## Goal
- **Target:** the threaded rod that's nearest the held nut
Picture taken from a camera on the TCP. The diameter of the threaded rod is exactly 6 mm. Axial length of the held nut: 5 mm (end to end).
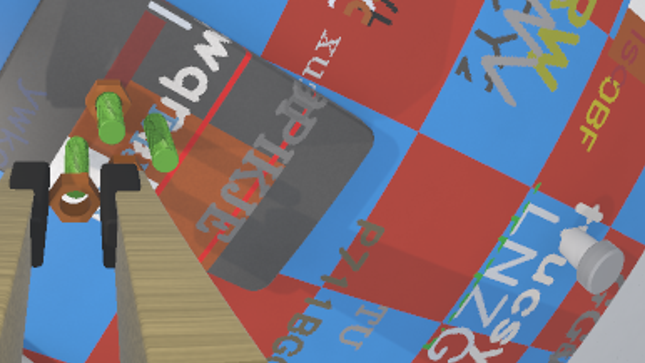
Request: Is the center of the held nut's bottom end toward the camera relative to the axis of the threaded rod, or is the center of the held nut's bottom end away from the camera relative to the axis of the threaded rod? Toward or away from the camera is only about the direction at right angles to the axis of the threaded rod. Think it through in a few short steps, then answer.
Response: Leading end at (74, 190), threaded rod at (76, 187)
Gap along the axis ≈ 2.8 mm
Pushed straight on, it lands at (74, 184)
Its miss has a component of 2.7 px toward the camera
Scale that way ≈ 4.0 px/mm
Offset = 2.7 / 4.0 = 0.7 mm
Answer: Toward
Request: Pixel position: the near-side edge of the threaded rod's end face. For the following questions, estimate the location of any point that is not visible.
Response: (76, 175)
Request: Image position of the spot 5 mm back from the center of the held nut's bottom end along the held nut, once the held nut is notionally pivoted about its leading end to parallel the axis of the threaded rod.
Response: (73, 201)
